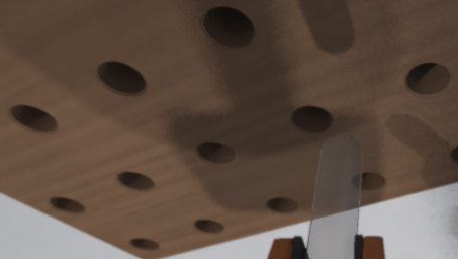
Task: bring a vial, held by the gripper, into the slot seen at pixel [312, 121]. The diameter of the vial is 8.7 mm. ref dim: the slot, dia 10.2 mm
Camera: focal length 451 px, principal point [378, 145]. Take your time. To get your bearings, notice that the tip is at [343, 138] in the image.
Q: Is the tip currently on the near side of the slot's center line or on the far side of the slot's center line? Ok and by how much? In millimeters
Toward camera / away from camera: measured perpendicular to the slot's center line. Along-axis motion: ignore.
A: 14.5 mm to the near side
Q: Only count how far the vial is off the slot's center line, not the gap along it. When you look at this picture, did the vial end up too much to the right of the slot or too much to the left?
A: right
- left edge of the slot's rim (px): [292, 119]
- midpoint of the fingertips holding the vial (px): [331, 246]
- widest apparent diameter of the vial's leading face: 19 px
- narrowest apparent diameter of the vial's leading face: 12 px
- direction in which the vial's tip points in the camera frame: [0.04, -0.78, 0.62]
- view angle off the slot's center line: 49°
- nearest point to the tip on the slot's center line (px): [306, 174]
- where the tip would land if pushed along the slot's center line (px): [346, 83]
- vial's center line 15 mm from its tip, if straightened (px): [340, 198]
